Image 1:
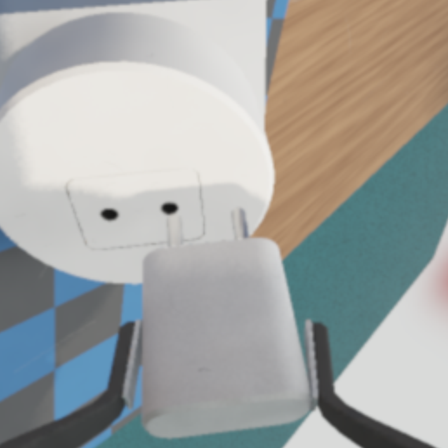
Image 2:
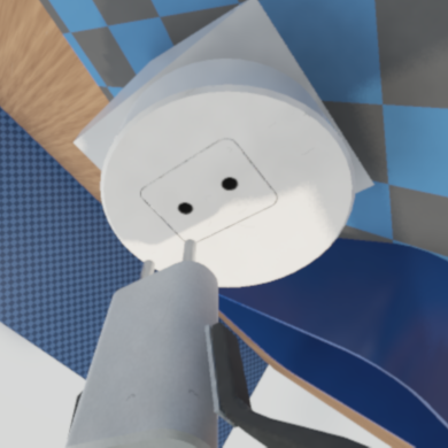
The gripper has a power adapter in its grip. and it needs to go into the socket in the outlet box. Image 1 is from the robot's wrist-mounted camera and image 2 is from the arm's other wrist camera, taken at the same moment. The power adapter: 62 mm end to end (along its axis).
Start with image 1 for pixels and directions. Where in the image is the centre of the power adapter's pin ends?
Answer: (206, 214)
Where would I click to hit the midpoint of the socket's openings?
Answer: (139, 211)
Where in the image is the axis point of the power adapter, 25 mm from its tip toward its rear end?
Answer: (213, 283)
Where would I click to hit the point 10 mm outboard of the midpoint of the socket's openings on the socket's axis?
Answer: (139, 234)
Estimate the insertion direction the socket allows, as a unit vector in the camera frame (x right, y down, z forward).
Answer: [-0.12, -0.72, 0.69]
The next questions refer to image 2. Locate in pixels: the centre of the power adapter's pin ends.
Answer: (169, 253)
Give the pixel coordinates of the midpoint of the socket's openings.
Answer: (206, 196)
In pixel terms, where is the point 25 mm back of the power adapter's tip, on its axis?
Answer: (159, 312)
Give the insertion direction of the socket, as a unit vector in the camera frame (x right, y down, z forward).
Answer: [0.15, -0.54, 0.83]
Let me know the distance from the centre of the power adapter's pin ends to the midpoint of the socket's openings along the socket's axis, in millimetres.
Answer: 11.2
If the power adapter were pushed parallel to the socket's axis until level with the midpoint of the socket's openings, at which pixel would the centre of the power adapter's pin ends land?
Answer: (172, 232)
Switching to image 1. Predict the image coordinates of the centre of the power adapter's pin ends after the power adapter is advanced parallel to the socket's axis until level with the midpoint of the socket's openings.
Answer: (203, 190)
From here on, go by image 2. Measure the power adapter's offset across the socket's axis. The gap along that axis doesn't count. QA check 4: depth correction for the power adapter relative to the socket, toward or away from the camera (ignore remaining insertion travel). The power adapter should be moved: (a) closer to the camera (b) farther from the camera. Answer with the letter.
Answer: a
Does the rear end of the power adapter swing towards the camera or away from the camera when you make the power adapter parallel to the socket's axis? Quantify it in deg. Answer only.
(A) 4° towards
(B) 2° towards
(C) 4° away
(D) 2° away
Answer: D
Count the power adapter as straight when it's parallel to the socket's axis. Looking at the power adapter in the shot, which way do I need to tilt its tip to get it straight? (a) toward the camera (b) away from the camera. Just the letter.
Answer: a
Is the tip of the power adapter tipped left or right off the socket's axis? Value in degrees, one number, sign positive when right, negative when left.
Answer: 1
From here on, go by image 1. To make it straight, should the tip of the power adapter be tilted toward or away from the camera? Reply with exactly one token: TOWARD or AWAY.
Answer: AWAY
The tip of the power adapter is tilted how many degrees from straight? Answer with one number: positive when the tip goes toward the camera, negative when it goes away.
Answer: +2°
